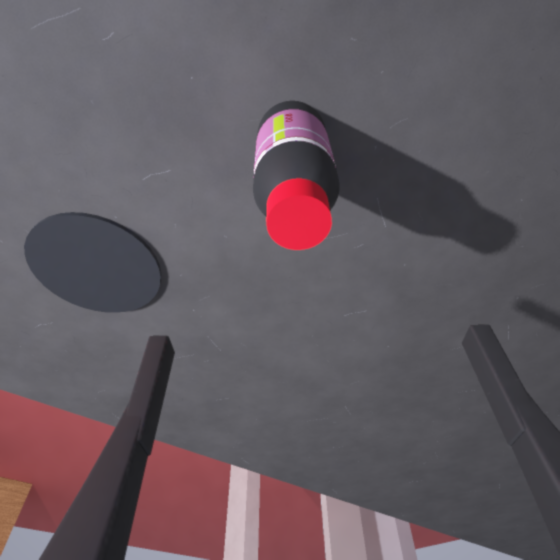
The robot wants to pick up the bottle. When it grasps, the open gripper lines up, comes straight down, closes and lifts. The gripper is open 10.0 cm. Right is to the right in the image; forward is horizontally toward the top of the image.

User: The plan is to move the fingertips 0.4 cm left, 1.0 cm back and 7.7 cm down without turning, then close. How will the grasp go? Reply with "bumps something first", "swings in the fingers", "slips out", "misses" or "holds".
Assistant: slips out

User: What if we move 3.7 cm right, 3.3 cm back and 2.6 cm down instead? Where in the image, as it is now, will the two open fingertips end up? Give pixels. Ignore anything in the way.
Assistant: (279, 341) and (500, 333)

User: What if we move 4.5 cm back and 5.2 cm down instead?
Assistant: (208, 317) and (399, 310)

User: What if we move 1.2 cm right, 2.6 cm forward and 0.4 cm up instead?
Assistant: (194, 299) and (544, 286)
